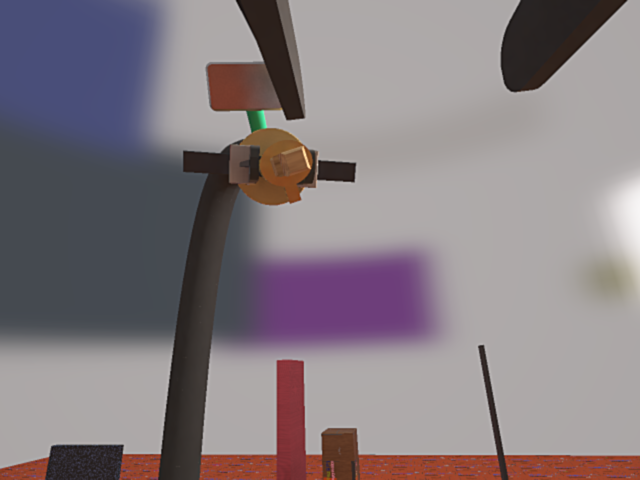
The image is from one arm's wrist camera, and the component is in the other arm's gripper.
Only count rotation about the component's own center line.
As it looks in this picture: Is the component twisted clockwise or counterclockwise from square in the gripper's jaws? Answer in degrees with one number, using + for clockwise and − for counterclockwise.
-21

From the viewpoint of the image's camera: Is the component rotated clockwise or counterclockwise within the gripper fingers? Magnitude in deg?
Counterclockwise, 21 degrees
